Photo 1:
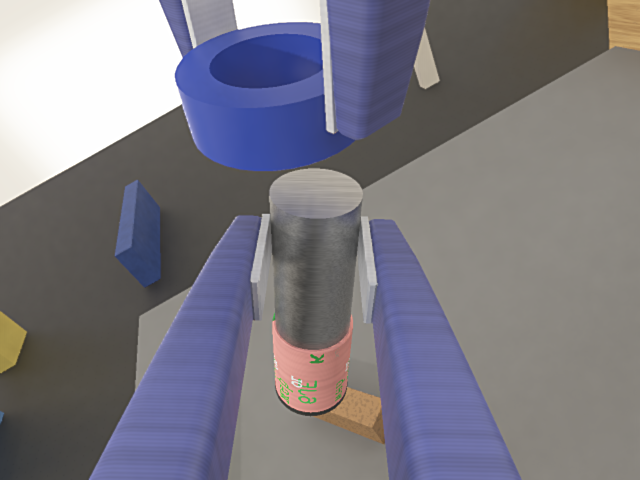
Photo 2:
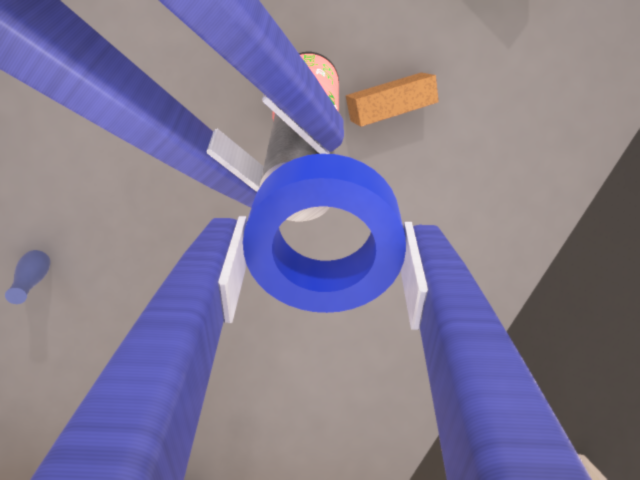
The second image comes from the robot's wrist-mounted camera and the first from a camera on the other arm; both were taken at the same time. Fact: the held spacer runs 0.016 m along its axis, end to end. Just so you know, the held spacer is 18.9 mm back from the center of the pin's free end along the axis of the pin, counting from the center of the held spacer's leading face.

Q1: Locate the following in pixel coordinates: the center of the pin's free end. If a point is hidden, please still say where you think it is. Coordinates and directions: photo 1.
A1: (316, 191)

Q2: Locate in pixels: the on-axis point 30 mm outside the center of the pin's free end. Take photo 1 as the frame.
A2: (319, 82)

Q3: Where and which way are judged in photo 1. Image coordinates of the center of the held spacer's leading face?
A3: (280, 118)

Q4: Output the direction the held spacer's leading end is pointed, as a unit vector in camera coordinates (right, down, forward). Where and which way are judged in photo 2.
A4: [0.03, -0.55, 0.83]

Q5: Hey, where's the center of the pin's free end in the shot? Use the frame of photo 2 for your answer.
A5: (297, 192)

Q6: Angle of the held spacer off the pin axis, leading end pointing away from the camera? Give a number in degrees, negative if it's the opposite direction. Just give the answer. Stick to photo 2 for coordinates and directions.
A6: 9

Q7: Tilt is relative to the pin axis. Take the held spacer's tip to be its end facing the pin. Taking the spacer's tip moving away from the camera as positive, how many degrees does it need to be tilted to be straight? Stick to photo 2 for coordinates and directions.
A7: -9°

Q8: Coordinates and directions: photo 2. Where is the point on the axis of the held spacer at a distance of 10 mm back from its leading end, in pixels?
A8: (324, 240)

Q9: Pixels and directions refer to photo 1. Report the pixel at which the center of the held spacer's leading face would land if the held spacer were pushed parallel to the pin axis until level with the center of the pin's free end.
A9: (282, 182)

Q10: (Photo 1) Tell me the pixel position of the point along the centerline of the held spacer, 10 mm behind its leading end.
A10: (274, 81)

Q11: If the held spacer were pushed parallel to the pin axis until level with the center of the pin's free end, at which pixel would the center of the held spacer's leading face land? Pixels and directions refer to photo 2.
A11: (326, 185)

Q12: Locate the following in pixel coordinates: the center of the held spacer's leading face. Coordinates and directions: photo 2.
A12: (325, 222)

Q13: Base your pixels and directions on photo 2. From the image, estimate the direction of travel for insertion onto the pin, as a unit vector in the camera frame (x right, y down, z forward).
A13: [0.03, -0.68, 0.73]

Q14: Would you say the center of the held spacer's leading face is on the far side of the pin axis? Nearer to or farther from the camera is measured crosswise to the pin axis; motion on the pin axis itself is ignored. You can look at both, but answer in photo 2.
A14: No

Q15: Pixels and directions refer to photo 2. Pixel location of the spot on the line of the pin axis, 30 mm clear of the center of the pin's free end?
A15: (290, 255)

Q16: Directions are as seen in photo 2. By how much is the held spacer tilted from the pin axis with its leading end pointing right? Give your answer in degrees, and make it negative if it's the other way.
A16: 1

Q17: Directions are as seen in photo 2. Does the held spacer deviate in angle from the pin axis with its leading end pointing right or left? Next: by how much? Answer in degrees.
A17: 1 deg right

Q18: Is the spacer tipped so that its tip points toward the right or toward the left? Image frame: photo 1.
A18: Its tip points toward the right.

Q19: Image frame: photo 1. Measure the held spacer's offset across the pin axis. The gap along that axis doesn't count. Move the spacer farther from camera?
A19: No
